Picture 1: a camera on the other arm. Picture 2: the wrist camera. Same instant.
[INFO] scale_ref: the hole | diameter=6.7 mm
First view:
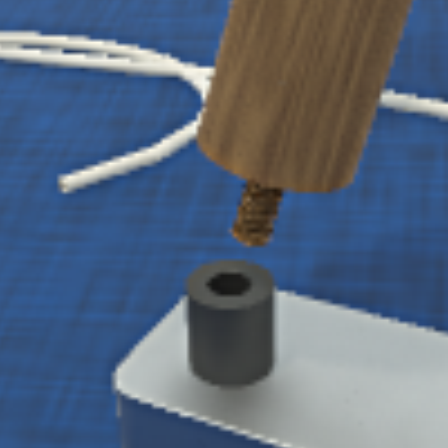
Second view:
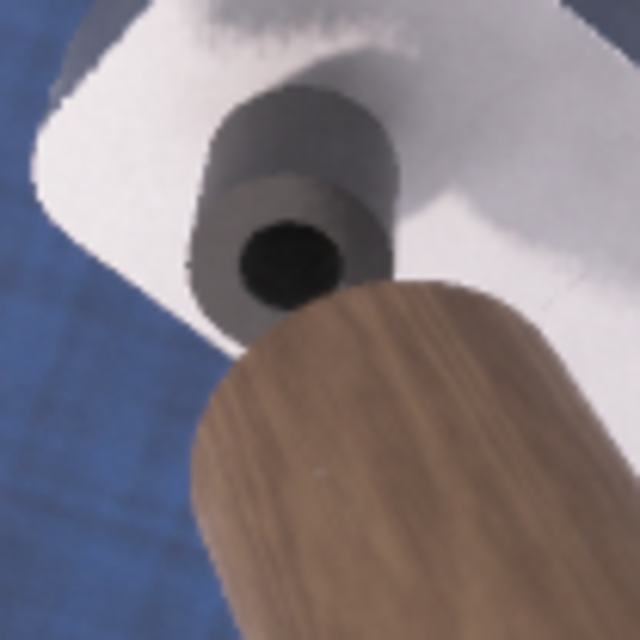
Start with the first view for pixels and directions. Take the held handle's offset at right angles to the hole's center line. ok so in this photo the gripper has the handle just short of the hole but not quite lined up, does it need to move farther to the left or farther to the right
farther to the left

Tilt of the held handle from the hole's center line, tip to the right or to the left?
left

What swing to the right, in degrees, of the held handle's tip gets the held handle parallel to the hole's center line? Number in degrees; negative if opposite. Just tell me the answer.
16

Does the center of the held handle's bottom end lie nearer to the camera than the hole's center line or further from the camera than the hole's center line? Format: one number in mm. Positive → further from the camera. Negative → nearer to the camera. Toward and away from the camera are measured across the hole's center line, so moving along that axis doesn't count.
-0.5

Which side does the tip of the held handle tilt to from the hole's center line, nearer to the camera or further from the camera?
nearer

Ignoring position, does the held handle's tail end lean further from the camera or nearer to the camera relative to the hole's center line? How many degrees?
further, 4°

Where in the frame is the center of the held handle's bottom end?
(249, 237)

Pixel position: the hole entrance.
(229, 283)

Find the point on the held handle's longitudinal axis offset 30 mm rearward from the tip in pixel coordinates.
(305, 51)

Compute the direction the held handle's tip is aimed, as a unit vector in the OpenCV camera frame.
[-0.17, 0.83, 0.53]

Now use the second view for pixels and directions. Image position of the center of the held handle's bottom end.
(330, 346)

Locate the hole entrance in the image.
(290, 268)

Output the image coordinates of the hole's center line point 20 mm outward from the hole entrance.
(272, 418)

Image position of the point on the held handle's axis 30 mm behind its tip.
(462, 600)

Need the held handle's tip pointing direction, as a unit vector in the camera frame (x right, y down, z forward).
[-0.32, -0.46, 0.83]

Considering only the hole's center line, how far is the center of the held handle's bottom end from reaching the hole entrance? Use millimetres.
8.6 mm

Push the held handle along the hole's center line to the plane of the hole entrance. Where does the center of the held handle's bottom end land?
(335, 285)

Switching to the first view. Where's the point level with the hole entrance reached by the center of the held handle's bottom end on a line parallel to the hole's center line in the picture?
(250, 284)
